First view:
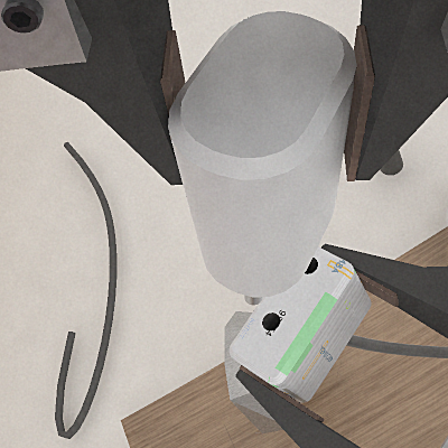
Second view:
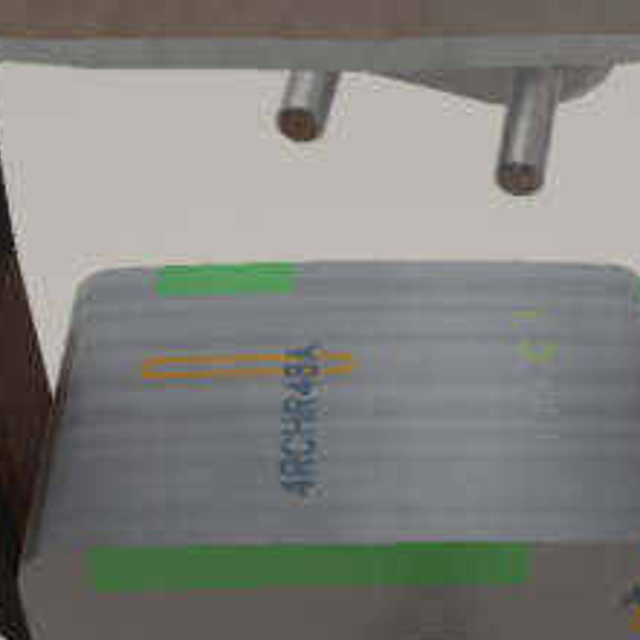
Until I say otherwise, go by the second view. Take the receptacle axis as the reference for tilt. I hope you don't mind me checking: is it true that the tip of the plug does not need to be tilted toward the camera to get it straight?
No

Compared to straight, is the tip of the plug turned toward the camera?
No

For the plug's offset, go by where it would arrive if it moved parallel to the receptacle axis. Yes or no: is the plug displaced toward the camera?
Yes

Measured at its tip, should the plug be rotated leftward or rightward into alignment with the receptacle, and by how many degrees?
Rightward, 12°
